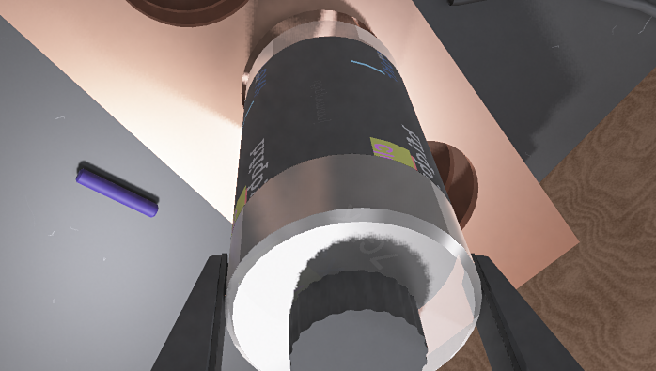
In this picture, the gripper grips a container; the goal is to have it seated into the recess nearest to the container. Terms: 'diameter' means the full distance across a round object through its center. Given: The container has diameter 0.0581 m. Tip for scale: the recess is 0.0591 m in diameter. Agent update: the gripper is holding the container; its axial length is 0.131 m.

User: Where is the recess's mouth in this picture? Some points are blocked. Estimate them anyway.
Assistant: (316, 88)
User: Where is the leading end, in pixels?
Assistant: (323, 95)
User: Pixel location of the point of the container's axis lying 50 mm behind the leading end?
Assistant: (332, 163)
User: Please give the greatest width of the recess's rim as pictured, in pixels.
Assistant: 155 px
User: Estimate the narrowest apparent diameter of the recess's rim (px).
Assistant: 141 px
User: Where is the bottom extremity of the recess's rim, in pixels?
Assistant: (314, 158)
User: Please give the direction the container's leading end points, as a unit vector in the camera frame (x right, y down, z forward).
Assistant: [0.00, -0.59, 0.81]
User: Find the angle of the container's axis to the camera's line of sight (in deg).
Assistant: 24.7°
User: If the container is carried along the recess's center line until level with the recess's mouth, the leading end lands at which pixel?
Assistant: (317, 88)
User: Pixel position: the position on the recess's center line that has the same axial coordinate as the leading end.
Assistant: (322, 95)
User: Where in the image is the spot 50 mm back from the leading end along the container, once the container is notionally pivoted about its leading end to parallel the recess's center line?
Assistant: (362, 146)
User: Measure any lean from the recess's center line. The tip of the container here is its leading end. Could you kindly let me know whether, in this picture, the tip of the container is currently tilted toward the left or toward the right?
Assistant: The tip is tilted toward the right.
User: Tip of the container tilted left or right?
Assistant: Right
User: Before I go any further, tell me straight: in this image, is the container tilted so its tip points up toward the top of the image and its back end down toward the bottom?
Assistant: Yes
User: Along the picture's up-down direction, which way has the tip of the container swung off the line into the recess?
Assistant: Upward
